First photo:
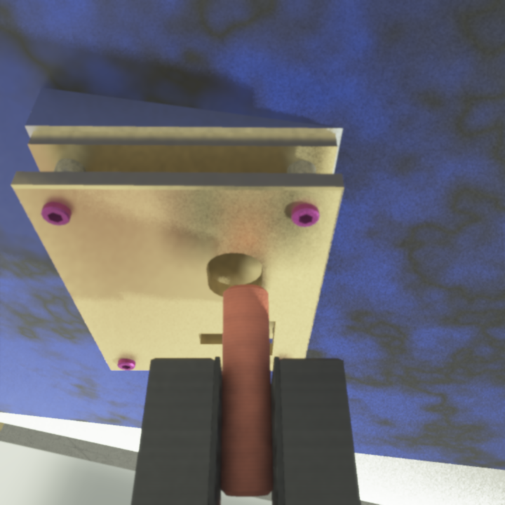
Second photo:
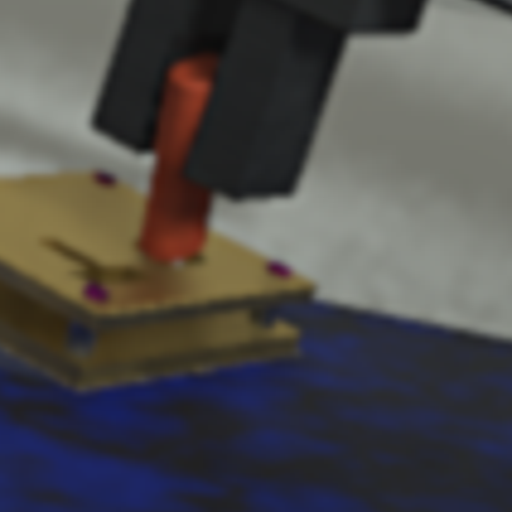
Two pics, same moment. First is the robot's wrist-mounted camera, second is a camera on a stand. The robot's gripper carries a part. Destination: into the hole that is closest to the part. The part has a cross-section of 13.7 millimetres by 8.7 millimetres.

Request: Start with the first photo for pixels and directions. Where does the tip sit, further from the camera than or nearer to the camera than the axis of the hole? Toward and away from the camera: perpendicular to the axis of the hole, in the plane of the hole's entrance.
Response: further
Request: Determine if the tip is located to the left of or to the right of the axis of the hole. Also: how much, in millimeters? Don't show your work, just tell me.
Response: right, 2.2 mm
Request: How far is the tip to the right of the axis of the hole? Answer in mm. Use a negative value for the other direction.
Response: 2.2
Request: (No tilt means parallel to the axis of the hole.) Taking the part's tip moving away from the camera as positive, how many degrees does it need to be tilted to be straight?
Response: 15°
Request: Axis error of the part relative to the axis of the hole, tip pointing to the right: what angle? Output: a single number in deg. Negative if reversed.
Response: -1
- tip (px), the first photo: [245, 293]
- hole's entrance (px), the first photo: [234, 277]
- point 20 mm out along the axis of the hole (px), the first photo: [232, 376]
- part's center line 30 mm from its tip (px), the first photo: [247, 460]
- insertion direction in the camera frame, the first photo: [0.00, -0.80, 0.60]
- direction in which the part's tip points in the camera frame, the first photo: [-0.01, -0.93, 0.37]
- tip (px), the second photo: [171, 248]
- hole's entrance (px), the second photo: [168, 251]
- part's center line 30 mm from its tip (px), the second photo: [199, 95]
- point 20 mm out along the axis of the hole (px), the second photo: [204, 145]
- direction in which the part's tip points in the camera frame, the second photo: [-0.14, 0.92, 0.37]
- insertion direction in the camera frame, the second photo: [-0.30, 0.94, 0.16]
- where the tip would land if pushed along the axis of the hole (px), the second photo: [168, 257]
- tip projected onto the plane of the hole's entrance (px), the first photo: [245, 286]
